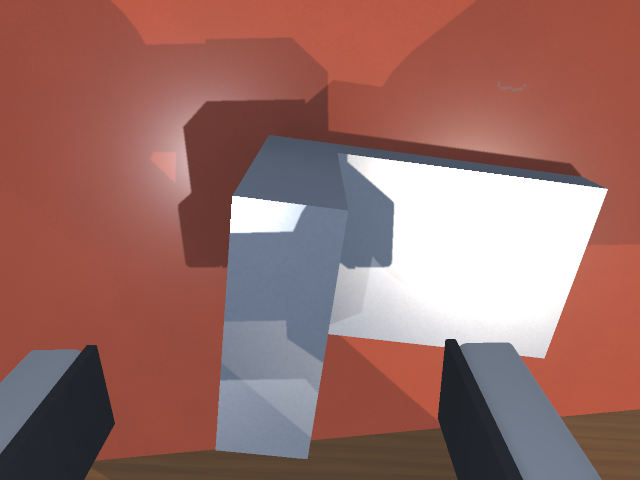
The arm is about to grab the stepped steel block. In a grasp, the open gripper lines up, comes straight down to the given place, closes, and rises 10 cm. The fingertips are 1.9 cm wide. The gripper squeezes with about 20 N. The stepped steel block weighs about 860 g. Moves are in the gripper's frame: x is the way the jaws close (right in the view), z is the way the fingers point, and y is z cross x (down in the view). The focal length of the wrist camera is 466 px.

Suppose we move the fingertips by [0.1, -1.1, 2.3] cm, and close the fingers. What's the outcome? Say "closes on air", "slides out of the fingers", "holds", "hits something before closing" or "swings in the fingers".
holds

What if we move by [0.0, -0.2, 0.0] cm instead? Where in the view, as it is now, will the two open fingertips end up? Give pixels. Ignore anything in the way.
[105, 374] and [441, 369]
